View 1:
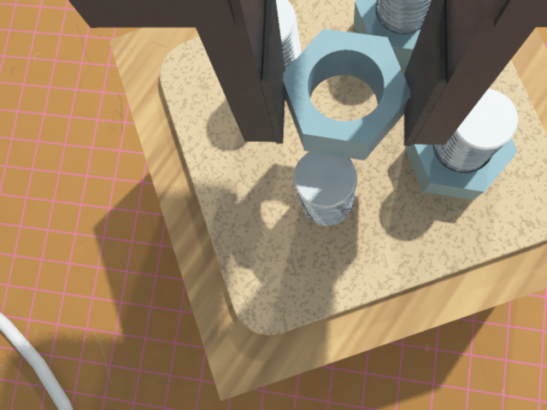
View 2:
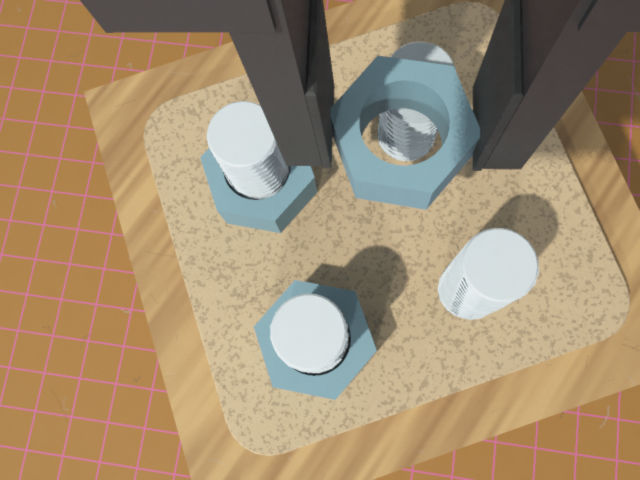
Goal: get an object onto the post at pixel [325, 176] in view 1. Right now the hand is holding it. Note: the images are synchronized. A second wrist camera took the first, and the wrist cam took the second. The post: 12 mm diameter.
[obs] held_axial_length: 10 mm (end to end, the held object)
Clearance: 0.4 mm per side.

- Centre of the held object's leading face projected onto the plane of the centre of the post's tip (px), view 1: [342, 108]
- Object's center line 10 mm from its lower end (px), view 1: [345, 85]
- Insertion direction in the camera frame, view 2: [0.05, 0.22, 0.97]
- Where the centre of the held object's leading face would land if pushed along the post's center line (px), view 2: [400, 147]
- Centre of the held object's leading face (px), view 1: [342, 107]

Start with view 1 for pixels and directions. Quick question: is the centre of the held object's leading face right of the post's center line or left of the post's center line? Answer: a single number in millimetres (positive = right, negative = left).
3.3

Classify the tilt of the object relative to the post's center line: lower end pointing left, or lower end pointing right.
Left
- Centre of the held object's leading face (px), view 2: [401, 146]
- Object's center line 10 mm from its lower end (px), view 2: [404, 122]
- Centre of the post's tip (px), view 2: [420, 72]

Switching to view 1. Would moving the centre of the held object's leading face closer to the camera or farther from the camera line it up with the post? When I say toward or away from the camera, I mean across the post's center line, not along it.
Closer
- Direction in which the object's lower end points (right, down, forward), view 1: [0.08, 0.19, 0.98]
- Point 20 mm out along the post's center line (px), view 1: [322, 147]

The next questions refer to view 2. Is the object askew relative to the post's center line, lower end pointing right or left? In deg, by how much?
Right, 1.4°

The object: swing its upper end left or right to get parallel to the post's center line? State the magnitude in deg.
Right, 1.4°

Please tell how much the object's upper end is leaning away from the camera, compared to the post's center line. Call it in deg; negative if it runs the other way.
-2.0

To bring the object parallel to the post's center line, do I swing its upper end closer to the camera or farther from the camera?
Farther
